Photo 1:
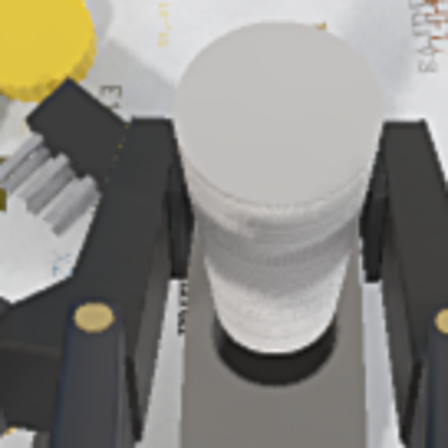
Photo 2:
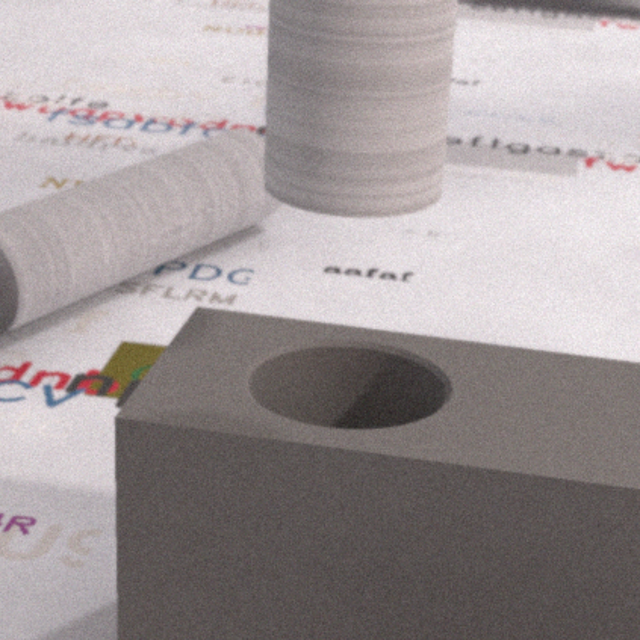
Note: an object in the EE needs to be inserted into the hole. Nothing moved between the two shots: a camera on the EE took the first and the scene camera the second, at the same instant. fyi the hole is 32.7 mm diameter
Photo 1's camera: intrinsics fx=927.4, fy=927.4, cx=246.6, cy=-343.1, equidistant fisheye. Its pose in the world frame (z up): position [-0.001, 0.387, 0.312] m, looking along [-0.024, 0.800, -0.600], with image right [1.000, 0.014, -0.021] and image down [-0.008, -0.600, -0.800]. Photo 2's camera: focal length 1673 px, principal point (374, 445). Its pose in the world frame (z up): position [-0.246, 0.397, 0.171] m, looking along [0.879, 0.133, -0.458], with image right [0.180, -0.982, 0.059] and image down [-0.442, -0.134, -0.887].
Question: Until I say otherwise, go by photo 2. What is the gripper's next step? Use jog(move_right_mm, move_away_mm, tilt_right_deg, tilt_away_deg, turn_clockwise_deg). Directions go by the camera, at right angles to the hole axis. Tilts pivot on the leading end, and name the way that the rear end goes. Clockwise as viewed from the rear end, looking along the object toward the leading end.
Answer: jog(0.9, -0.2, 0, 0, 0)
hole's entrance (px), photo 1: (274, 329)
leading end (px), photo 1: (275, 298)
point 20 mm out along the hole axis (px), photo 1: (275, 313)
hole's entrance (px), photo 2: (347, 382)
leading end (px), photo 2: (353, 187)
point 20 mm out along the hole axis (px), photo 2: (354, 268)
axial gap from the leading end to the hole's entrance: 33 mm
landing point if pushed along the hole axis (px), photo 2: (342, 381)
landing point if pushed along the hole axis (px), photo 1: (275, 325)
